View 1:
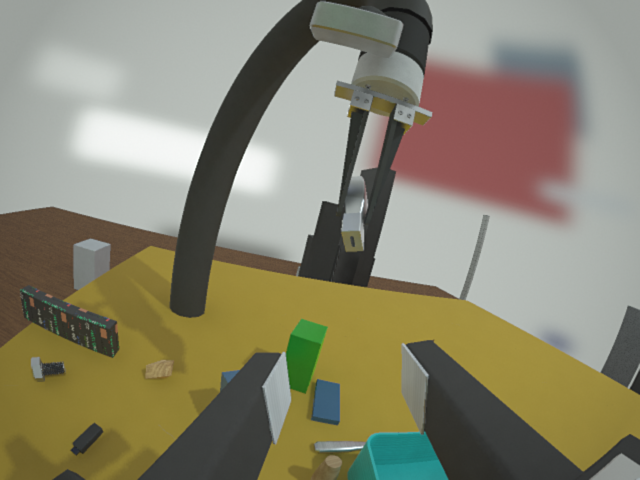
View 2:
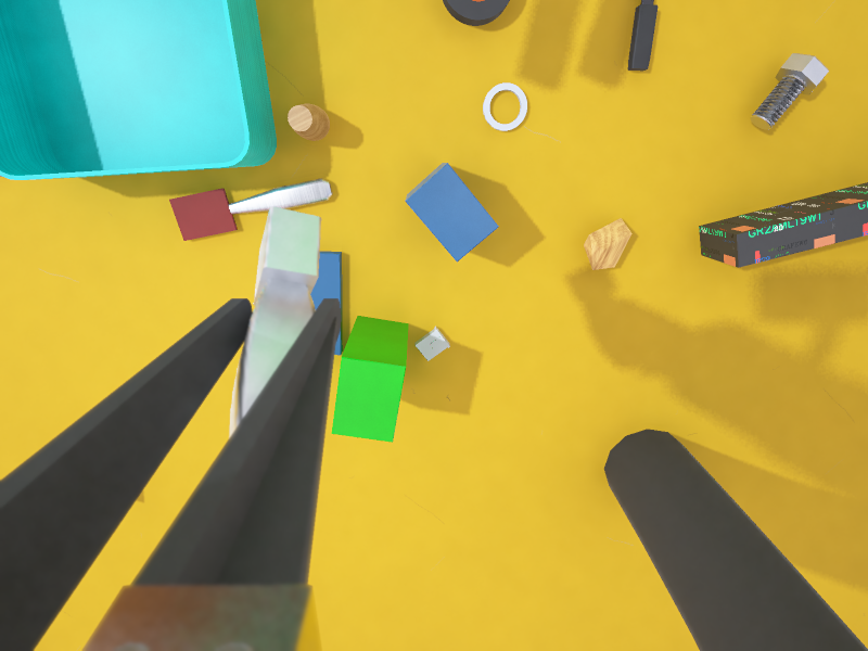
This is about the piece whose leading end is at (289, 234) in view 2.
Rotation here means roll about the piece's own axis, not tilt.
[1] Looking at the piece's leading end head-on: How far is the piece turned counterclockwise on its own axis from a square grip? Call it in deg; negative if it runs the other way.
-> 25

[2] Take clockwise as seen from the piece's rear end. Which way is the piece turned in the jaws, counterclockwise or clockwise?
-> Clockwise
